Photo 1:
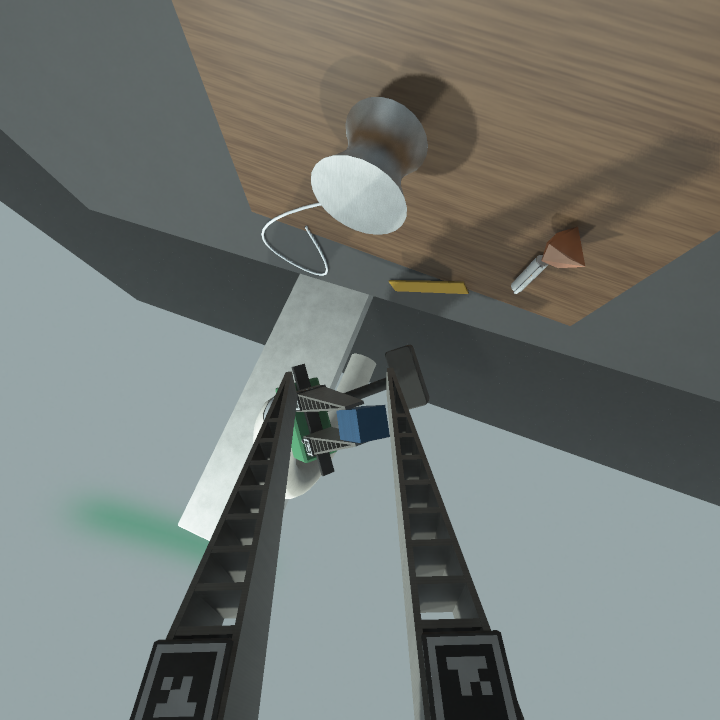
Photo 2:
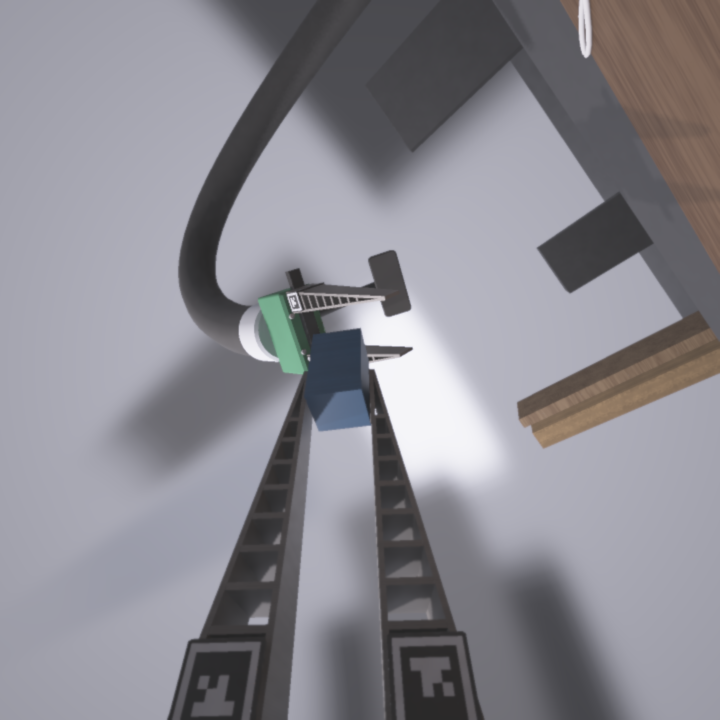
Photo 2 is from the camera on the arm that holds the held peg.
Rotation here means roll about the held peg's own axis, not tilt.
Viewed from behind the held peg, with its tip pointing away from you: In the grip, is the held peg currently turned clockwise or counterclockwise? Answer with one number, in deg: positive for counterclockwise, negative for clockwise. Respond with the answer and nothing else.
8
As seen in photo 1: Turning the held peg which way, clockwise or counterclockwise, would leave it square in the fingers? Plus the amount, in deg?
8° counterclockwise
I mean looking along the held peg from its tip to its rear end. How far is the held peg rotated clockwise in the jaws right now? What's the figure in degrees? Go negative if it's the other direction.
8
